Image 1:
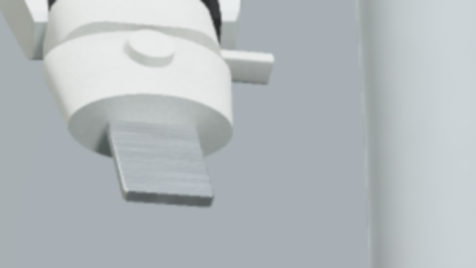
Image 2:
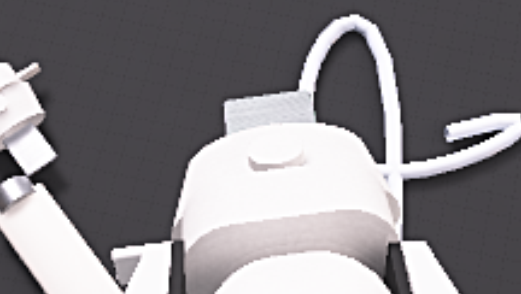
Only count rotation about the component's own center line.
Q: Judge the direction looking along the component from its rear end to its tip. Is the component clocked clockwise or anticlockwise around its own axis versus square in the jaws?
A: Anticlockwise
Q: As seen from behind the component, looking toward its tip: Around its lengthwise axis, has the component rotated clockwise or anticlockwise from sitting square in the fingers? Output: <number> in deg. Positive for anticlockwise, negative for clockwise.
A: 7
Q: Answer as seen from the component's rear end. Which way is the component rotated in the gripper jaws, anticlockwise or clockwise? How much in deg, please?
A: 7 deg anticlockwise
